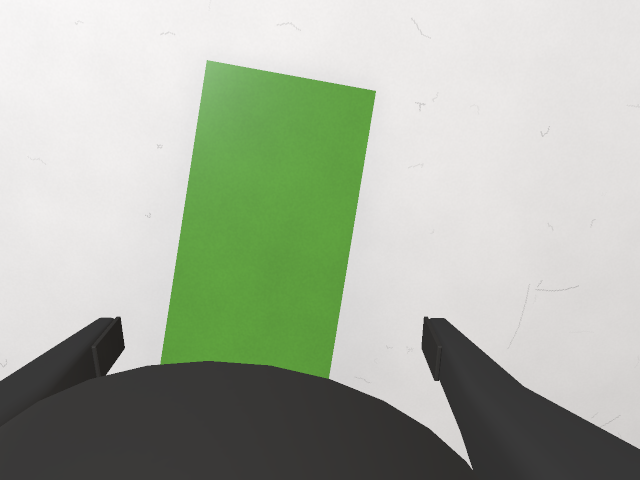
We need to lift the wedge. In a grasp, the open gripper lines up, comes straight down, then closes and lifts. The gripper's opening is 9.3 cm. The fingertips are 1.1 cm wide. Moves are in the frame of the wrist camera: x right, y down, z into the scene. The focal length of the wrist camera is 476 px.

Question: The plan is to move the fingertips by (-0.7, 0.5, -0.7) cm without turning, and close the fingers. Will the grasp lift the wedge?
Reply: No

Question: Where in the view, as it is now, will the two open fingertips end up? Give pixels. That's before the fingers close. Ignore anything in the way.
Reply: (87, 355) and (402, 355)

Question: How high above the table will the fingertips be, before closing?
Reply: 3.1 cm
